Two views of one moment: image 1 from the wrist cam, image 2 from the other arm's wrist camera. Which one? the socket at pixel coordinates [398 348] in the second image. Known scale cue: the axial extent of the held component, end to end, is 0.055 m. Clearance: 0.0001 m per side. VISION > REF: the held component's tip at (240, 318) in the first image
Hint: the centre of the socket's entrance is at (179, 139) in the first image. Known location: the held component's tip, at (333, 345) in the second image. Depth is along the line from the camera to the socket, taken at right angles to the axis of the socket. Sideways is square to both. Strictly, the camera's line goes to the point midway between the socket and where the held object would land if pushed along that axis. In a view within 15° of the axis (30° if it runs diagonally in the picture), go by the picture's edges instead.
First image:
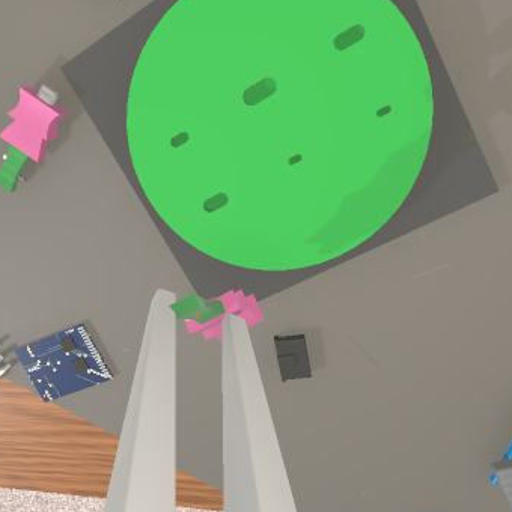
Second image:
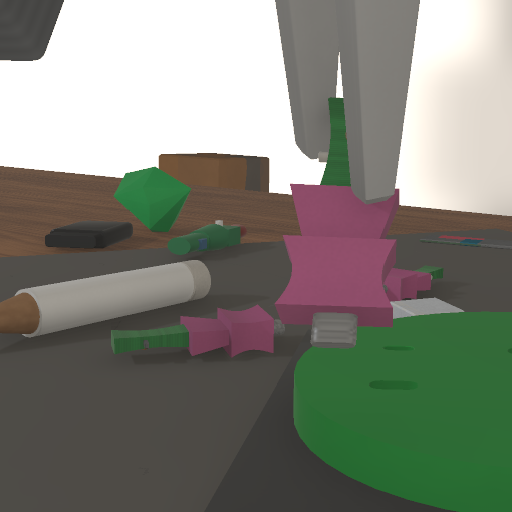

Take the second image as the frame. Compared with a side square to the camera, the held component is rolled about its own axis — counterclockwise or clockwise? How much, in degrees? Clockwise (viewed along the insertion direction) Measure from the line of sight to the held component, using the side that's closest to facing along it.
Clockwise, 5°
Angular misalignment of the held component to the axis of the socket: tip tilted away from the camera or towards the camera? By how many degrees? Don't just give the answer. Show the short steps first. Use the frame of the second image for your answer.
If it were straight, the held component would be seen about 74° from end-on
It's seen about 106° from end-on
Its tail end leans 106 - 74 = 32° away from the camera, so its tip points towards the camera
=> Towards, 32°
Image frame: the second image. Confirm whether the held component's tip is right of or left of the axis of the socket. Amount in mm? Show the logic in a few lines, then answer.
Tip at (333, 345), socket at (398, 348)
Gap along the axis ≈ 23.8 mm
Pushed straight in, it lands at (330, 464)
Its miss has a component of 62.0 px left
Scale that way ≈ 4.12 px/mm
Offset = 62.0 / 4.12 = 15.0 mm
=> Left, 15.0 mm
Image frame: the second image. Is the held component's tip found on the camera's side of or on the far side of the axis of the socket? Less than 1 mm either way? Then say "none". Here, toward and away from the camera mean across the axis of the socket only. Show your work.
The second image: tip at (333, 345), socket at (398, 348)
The first image: tip at (240, 318), socket at (179, 139)
Let g be the gap along the axis, d the offset away from the second image's camera, and s the offset to the right in the second image
s ≈ -15.1 mm
In the second image it looks 0.3 mm out along the axis: 0.96 g + 0.29 d + 0.01 s = 0.3
In the first image it looks 79.4 mm across the axis (down is positive): -0.98 d - 0.2 s = 79.4
Solving: g = 24.0 mm, d = -77.9 mm
=> Camera's side
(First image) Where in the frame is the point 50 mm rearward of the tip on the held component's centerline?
(190, 307)
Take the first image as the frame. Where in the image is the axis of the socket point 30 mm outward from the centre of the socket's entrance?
(163, 146)
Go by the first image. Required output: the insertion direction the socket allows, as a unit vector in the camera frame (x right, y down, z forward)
[0.16, -0.31, 0.94]
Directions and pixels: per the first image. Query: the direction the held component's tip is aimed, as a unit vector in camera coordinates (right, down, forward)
[0.41, 0.20, 0.89]
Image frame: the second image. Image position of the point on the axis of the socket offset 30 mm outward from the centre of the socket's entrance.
(402, 247)
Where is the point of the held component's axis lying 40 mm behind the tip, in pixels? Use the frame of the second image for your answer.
(348, 163)
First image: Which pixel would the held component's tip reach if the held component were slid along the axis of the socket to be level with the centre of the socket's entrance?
(245, 296)
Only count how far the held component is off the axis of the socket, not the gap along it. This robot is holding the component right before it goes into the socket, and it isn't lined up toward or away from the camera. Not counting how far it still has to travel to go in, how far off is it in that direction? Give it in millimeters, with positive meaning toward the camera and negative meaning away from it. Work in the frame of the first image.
-49.6 mm
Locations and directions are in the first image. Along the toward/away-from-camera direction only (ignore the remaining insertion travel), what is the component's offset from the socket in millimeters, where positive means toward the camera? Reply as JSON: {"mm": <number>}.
{"mm": -49.6}
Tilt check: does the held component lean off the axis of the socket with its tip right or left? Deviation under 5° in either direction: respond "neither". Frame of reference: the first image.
Right
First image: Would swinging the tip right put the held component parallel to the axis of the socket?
No
